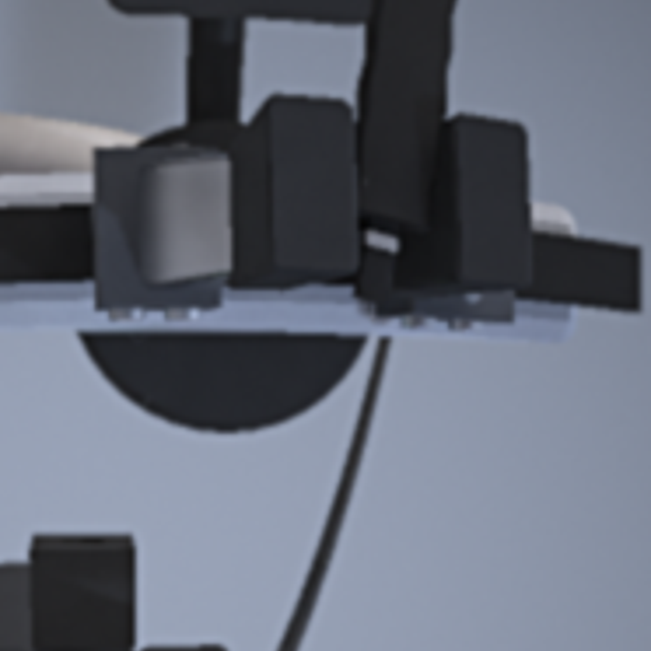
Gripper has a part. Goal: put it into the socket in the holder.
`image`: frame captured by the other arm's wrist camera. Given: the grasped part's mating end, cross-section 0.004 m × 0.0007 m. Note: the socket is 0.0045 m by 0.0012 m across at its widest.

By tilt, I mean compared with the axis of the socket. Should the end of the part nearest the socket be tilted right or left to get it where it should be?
right

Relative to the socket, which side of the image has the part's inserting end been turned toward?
Left

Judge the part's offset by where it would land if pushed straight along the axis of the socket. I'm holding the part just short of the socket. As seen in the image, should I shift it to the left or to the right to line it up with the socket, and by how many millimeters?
To the left, 29.2 mm

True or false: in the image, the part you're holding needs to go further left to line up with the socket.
True

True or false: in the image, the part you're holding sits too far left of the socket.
False

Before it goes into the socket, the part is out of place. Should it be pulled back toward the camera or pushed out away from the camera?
Pulled back
